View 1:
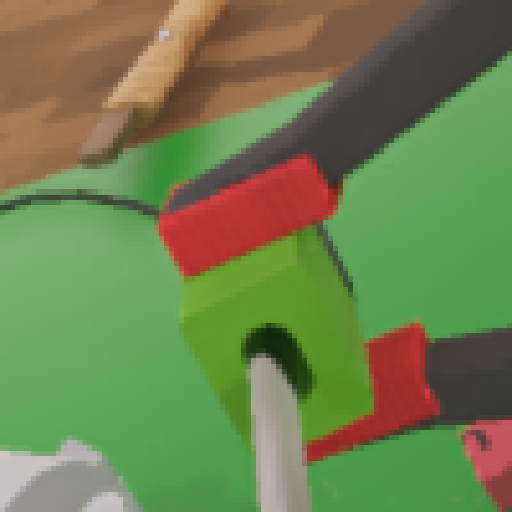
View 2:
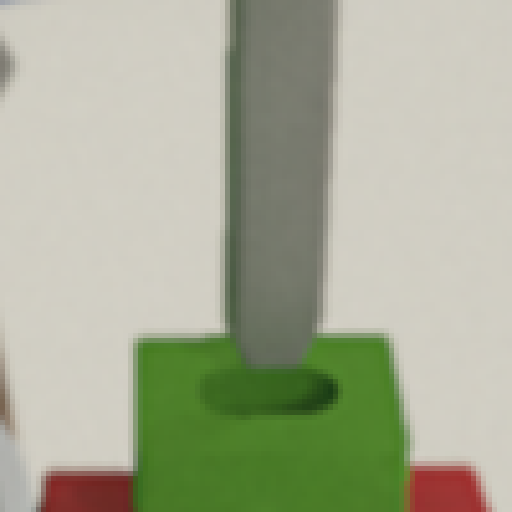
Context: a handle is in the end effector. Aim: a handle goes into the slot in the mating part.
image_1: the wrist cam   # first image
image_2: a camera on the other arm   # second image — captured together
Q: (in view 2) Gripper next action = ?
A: Roll the handle 3° clockwise, as seen from its rear end. Then push it straight in.
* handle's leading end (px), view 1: (271,374)
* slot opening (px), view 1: (278,366)
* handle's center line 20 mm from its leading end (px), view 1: (278,435)
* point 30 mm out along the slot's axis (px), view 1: (285,463)
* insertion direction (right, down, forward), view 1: [-0.02, -0.45, 0.89]
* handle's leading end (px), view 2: (272,359)
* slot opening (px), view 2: (267,390)
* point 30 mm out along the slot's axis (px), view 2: (276,59)
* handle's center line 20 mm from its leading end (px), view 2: (279,145)
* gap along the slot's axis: 2.6 mm
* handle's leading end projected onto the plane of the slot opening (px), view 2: (271,385)
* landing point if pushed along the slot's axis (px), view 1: (271,366)
